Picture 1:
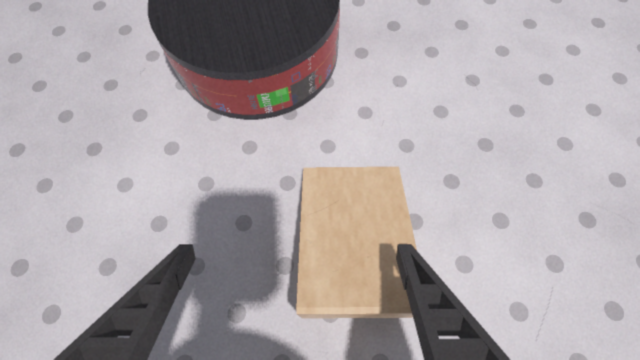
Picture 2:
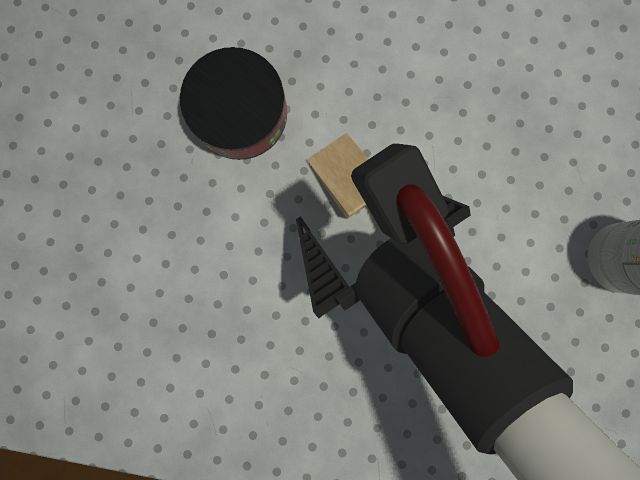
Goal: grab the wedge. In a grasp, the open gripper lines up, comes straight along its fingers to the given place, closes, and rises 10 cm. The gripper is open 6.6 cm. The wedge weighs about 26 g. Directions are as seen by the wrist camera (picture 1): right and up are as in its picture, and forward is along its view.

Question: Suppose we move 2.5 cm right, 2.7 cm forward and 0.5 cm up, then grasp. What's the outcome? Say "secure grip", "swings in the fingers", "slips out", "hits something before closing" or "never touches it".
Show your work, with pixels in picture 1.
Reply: Open fingertips: [280, 226] and [446, 225]
Their height above the table: 1.1 cm
Way in: clear.
The fingers overlap it by 2.3 cm from their tips.
Width at the pads: 4.2 cm
Once gripped, the pads press on it head-on.
Weight: about 26 g
Center of mass: [355, 253]
The pads can hold that.
Answer: secure grip

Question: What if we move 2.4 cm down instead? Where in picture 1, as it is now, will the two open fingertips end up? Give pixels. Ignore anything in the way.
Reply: [194, 325] and [396, 325]

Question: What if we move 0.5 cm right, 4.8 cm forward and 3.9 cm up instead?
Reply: [240, 146] and [385, 145]

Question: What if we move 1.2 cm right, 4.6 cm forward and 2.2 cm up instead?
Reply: [255, 182] and [402, 182]

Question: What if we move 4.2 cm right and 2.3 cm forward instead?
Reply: [321, 240] and [492, 239]

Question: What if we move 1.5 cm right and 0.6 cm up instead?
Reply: [239, 231] and [441, 231]

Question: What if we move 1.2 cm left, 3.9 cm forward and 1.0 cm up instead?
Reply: [197, 210] and [351, 209]

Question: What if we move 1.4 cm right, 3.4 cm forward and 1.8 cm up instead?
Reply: [255, 192] and [413, 192]
